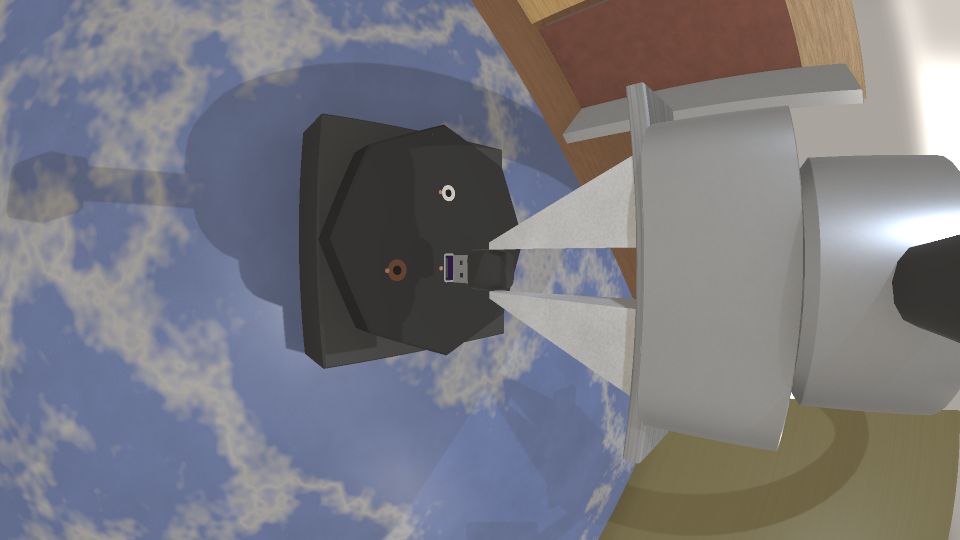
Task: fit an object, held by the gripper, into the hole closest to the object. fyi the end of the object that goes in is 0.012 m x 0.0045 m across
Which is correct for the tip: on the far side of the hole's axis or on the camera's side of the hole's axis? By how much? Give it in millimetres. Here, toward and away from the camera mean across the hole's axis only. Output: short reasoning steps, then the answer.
Tip at (456, 268), hole at (449, 267)
Gap along the axis ≈ 15.1 mm
Pushed straight in, it lands at (436, 267)
Its miss has a component of 12.4 px towards the camera
Scale that way ≈ 1.66 px/mm
Offset = 12.4 / 1.66 = 7.5 mm
Answer: 7.5 mm to the camera's side

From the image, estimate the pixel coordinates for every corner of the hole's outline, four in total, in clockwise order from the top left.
(445, 255), (452, 255), (453, 280), (445, 280)

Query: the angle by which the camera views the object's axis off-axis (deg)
41

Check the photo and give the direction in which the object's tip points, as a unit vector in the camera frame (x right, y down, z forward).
[-0.71, -0.02, 0.70]

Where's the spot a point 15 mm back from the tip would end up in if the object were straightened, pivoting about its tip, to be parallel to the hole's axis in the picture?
(479, 269)

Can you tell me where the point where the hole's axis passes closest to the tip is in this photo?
(469, 268)

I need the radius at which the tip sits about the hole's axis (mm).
7.5

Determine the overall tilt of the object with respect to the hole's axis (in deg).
2
